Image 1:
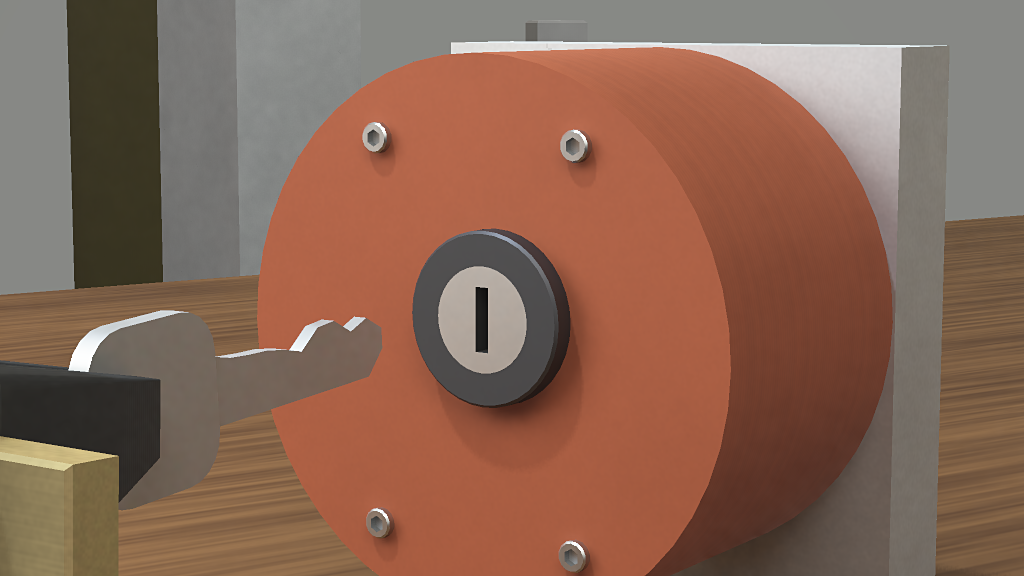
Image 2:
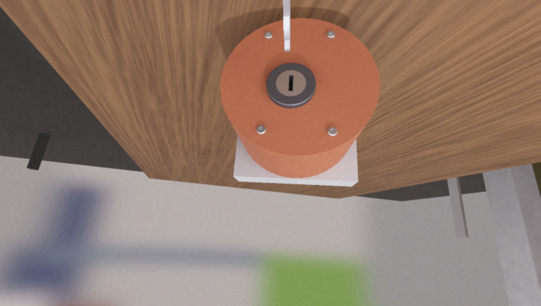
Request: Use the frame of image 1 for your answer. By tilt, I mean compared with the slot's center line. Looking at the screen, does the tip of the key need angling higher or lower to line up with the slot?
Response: Lower
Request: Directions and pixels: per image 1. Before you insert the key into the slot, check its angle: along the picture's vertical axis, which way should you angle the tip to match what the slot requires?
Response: Down
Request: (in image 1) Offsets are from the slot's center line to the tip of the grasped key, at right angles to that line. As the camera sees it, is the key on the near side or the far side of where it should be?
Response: the near side
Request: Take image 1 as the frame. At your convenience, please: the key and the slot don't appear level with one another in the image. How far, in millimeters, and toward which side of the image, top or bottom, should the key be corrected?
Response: Toward the bottom, 1 mm
